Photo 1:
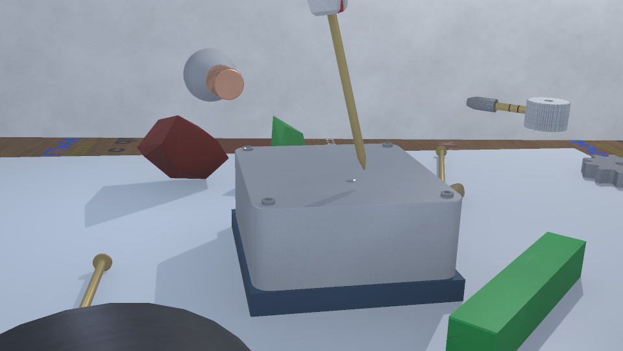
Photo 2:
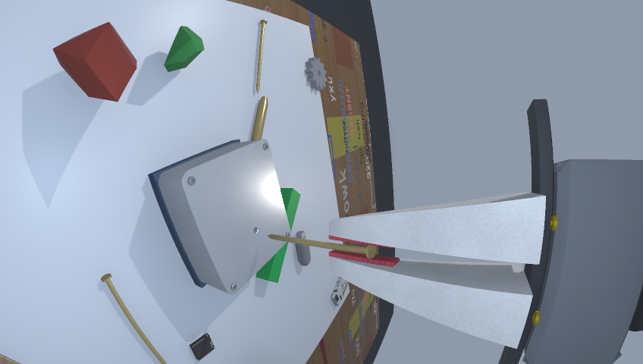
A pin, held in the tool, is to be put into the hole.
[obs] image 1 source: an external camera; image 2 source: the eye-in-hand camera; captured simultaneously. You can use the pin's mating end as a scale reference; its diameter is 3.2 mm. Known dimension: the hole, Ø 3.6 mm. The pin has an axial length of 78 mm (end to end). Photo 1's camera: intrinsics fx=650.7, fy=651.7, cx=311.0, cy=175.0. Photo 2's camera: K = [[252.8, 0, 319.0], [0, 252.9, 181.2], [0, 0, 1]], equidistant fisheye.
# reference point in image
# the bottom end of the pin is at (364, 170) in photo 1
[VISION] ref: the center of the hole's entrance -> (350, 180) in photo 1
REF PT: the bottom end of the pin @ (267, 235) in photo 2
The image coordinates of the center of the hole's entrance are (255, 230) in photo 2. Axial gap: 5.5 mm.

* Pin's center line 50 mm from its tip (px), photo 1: (334, 29)
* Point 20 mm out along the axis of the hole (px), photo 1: (352, 127)
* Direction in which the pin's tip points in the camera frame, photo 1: [0.22, 0.96, 0.18]
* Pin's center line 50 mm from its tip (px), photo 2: (325, 245)
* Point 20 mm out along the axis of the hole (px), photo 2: (280, 234)
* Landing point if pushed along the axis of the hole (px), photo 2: (261, 234)
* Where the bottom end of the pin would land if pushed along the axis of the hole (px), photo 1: (363, 184)
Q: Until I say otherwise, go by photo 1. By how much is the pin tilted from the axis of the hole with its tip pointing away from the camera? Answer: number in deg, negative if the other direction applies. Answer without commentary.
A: -5
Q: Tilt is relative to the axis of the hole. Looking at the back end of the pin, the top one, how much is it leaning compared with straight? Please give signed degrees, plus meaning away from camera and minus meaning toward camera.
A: +5°
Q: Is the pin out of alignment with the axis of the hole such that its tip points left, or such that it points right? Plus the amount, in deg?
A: Right, 14 deg
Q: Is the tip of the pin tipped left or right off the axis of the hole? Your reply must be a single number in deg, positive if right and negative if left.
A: 14
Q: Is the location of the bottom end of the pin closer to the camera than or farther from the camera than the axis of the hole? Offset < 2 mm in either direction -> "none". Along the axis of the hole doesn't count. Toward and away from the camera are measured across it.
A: Closer
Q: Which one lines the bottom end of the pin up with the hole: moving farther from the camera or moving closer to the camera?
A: Farther
